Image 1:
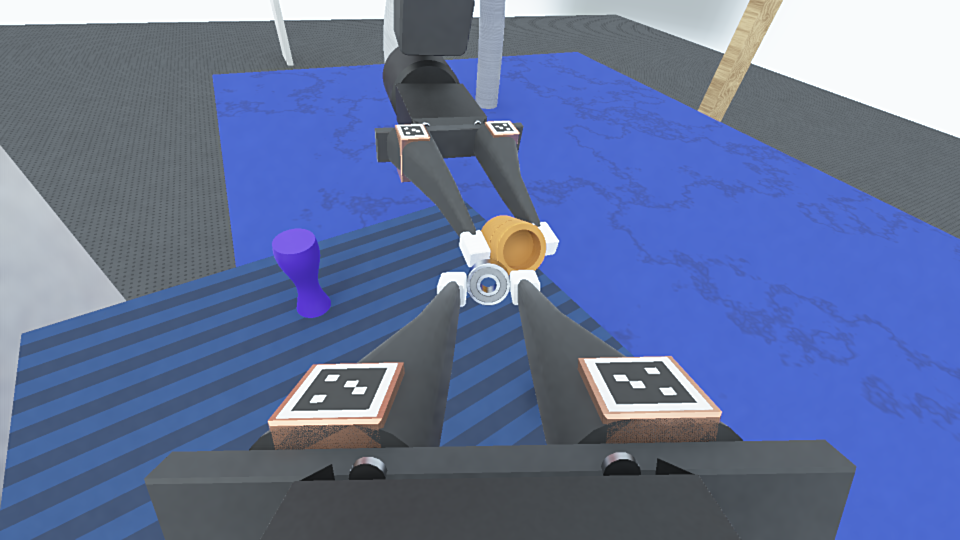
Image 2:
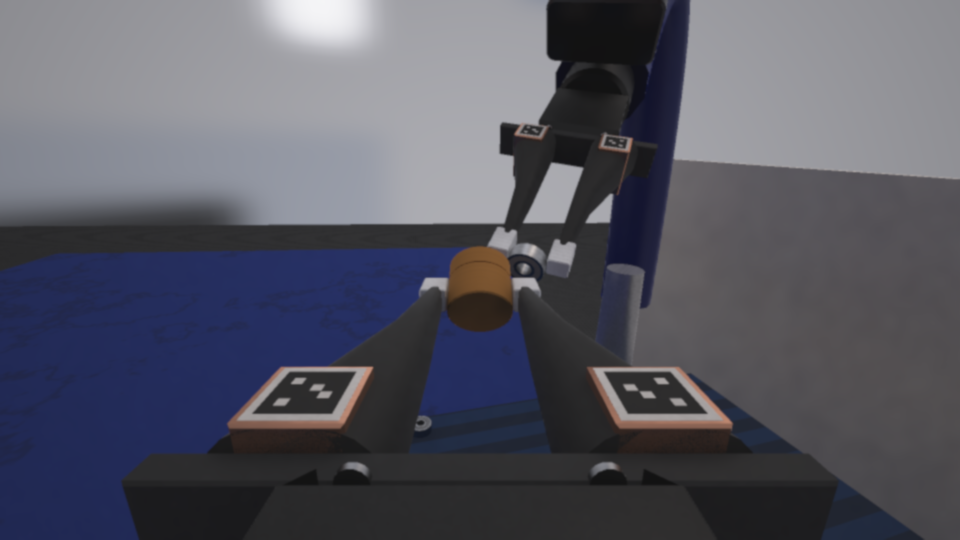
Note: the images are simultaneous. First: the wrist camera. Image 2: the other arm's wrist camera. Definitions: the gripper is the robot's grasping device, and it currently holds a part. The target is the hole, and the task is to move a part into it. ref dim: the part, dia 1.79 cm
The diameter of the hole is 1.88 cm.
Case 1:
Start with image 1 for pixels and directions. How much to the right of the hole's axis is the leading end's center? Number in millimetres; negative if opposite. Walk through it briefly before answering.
Leading end at (488, 279), hole at (522, 250)
Gap along the axis ≈ 7.5 mm
Pushed straight in, it lands at (482, 274)
Its miss has a component of 40.0 px left
Scale that way ≈ 2.08 px/mm
Offset = 40.0 / 2.08 = 19.2 mm
=> -19.2
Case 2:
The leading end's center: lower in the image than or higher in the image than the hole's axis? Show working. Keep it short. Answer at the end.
Leading end at (488, 279), hole at (522, 250)
Gap along the axis ≈ 7.5 mm
Pushed straight in, it lands at (482, 274)
Its miss has a component of 20.5 px toward the bottom of the picture
Scale that way ≈ 2.17 px/mm
Offset = 20.5 / 2.17 = 9.4 mm
=> Lower
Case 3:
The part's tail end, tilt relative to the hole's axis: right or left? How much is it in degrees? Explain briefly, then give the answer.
Leading end at (488, 279)
10 mm back along its center line: (488, 287)
If it were straight, that would be at (497, 286)
The difference has a component of 8.2 px left
At about 2.35 px/mm, that's 8.2 / 2.35 = 3.5 mm
Its tail end leans asin(3.5 / 10) = 20° that way, so its leading end points right
=> 20 degrees left
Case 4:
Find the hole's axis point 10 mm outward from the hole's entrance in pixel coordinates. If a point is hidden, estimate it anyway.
(532, 255)
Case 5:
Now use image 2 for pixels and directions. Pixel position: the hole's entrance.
(479, 268)
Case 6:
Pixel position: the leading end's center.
(523, 269)
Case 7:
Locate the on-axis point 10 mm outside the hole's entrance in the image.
(479, 251)
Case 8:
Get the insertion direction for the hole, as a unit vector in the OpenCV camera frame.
[0.00, 0.72, -0.70]
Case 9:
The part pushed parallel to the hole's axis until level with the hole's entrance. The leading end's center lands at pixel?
(525, 281)
